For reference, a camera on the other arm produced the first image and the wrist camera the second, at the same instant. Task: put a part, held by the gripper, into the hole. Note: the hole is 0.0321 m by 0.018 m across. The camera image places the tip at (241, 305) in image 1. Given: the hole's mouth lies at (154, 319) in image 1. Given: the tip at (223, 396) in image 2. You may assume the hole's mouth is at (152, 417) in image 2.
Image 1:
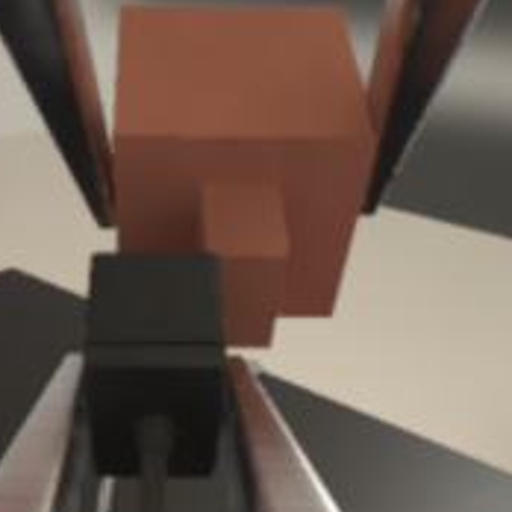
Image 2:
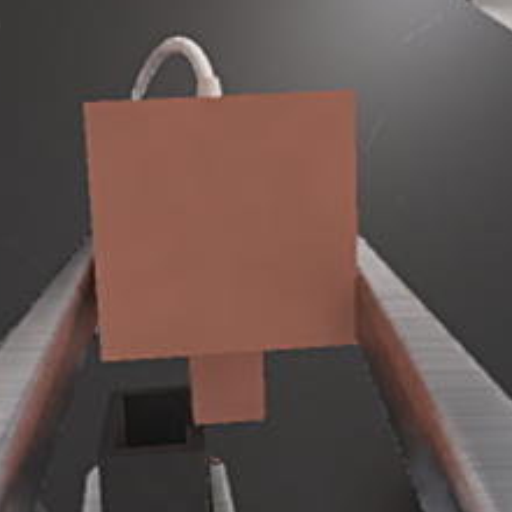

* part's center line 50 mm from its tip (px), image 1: (227, 163)
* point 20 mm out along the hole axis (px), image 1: (154, 254)
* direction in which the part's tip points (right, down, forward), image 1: [0.00, 0.76, -0.65]
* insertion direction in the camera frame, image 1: [0.00, 0.76, -0.65]
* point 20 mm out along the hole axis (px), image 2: (148, 343)
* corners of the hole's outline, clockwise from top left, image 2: (122, 394), (184, 390), (189, 443), (114, 449)
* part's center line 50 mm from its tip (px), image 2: (214, 209)
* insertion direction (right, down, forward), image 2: [0.05, 0.99, 0.12]
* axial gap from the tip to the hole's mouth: 4.1 mm
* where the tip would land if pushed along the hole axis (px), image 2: (224, 411)
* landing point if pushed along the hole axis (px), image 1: (242, 319)
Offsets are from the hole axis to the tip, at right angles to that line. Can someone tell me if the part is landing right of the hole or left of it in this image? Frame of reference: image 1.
It's landing right of it.
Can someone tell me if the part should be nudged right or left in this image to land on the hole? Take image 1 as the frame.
It should be nudged left.
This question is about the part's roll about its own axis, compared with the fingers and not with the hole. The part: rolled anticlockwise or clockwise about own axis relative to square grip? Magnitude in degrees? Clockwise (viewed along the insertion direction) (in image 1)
anticlockwise, 5.2 degrees
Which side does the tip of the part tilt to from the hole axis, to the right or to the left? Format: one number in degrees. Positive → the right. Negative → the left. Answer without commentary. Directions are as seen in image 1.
0.0
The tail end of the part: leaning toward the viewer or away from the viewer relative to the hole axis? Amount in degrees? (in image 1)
0.0 degrees
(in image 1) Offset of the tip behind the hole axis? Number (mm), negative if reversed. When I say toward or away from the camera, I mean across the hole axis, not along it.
1.6
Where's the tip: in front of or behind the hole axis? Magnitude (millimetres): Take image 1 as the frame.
behind, 1.6 mm
